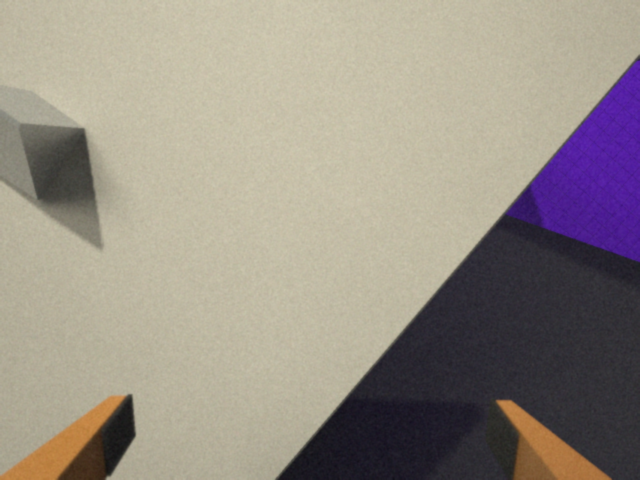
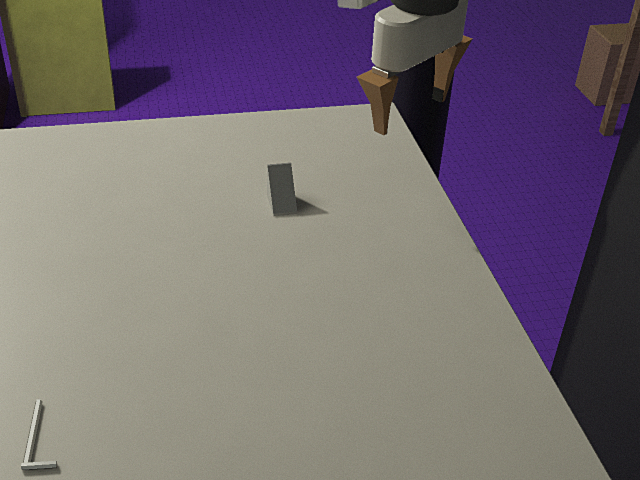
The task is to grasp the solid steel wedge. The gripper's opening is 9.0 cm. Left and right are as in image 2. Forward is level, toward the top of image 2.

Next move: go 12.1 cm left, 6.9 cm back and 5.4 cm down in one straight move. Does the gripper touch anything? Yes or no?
No
